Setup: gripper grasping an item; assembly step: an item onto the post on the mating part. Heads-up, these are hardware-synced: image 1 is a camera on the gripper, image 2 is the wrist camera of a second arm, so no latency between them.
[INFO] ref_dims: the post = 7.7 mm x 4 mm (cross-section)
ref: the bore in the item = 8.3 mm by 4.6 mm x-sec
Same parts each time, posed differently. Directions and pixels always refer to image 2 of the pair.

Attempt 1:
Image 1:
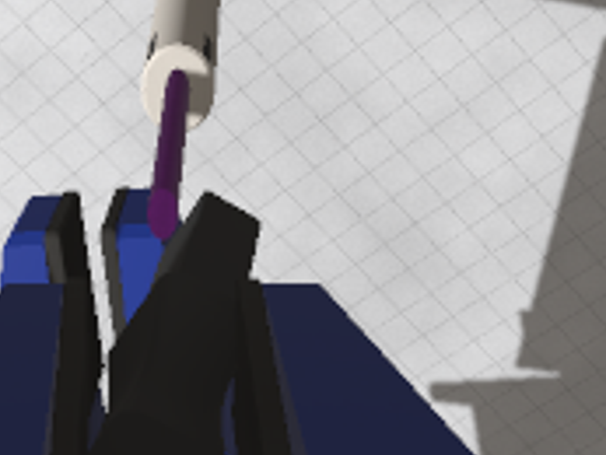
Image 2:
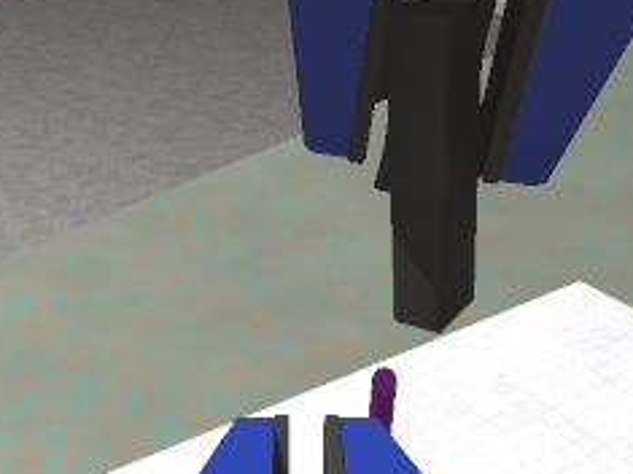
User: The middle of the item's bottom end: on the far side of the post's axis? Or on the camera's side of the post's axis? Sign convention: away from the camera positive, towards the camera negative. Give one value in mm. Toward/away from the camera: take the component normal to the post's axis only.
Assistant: 4
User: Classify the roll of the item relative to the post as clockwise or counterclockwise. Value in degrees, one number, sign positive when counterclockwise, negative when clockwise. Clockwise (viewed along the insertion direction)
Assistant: -28.3
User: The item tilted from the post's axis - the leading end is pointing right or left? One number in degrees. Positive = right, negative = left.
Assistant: 6.5
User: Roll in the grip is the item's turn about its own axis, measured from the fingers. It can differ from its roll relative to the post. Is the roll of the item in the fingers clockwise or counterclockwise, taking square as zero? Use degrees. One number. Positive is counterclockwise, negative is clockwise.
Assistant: -28.2
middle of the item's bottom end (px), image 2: (434, 310)
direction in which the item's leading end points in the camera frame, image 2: [0.09, 0.85, 0.52]

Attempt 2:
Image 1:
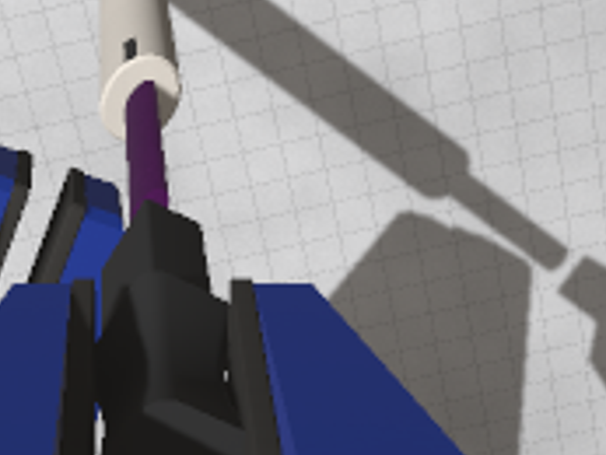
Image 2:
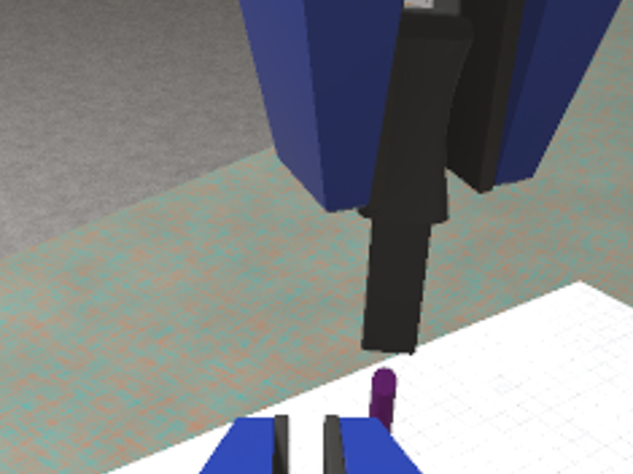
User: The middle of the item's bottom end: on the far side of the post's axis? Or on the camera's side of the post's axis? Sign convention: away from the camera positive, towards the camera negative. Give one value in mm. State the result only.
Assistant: 0
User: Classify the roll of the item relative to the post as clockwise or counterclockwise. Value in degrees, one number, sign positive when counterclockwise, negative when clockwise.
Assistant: 0.0
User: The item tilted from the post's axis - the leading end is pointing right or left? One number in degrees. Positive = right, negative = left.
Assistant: 0.0
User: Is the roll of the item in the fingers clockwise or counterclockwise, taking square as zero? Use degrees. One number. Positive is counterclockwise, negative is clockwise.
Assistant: -28.6
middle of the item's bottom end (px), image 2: (389, 332)
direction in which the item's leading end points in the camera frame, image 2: [-0.02, 0.85, 0.53]

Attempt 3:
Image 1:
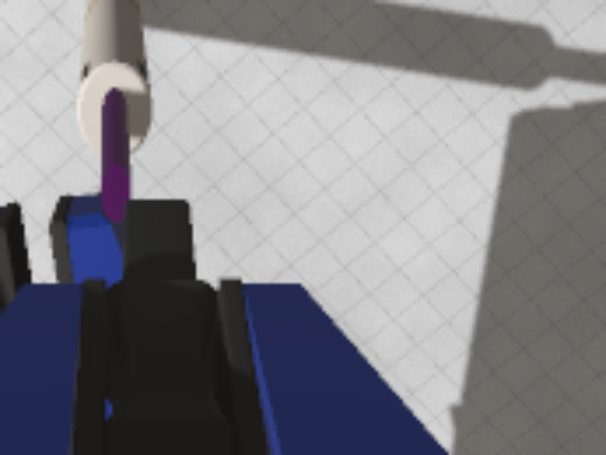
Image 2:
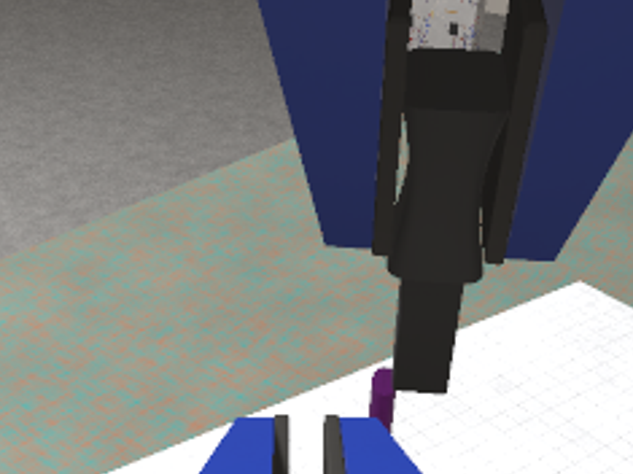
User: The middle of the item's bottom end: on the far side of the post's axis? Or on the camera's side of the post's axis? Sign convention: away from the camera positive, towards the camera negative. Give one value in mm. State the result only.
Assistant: -4
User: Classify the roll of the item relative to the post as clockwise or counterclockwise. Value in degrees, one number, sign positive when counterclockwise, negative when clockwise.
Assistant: 0.0
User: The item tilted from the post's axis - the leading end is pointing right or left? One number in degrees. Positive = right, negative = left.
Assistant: 0.4
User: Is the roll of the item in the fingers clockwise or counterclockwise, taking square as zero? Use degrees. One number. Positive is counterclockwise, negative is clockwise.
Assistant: 0.0
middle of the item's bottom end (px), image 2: (419, 366)
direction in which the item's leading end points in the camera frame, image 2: [0.01, 0.76, 0.65]
